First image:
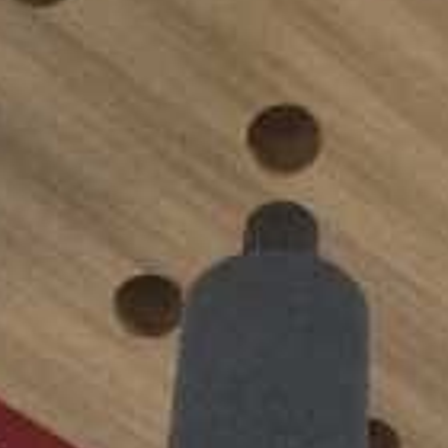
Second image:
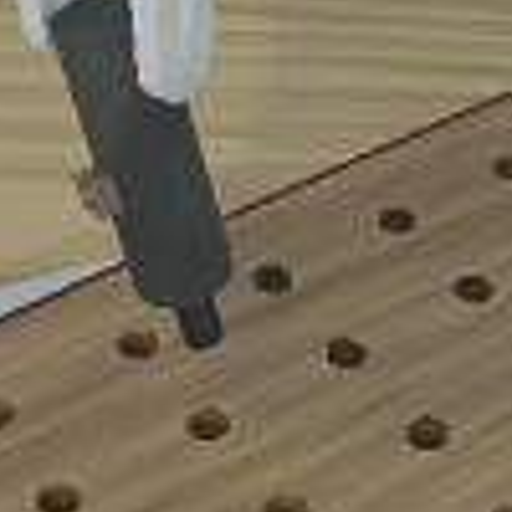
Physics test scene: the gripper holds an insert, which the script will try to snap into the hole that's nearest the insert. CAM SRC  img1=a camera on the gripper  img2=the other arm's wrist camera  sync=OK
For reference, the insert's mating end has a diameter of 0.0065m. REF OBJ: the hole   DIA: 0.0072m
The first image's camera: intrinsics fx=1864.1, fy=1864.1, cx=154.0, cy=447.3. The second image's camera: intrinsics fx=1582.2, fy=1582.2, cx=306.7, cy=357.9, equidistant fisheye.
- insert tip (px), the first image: [282, 228]
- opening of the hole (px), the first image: [283, 140]
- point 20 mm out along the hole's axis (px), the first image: [297, 228]
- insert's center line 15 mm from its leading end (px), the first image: [274, 349]
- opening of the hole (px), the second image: [208, 423]
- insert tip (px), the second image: [204, 337]
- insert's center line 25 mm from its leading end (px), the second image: [161, 201]
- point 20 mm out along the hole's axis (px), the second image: [206, 336]
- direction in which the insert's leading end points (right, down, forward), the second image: [0.21, 0.79, 0.58]
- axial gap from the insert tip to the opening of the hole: 0.0183 m
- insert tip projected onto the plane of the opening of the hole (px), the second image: [206, 416]
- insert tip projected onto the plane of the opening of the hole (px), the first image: [270, 148]
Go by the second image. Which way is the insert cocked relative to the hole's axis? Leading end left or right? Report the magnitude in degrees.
13° right
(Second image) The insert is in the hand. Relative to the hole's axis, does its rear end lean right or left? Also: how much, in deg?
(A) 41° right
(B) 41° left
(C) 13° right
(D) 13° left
D
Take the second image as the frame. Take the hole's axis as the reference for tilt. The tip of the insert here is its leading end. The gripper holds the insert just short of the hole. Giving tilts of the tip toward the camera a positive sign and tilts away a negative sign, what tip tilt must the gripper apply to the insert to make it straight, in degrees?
-11°
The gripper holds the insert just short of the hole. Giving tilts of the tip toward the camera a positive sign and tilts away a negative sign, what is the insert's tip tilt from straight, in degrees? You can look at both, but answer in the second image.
+11°
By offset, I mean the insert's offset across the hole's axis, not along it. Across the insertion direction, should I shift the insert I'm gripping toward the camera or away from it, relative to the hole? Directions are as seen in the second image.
I should shift it toward the camera.
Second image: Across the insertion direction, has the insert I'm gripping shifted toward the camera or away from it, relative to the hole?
It has shifted away from the camera.
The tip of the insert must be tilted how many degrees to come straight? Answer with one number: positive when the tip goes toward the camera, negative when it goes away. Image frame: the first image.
-15°
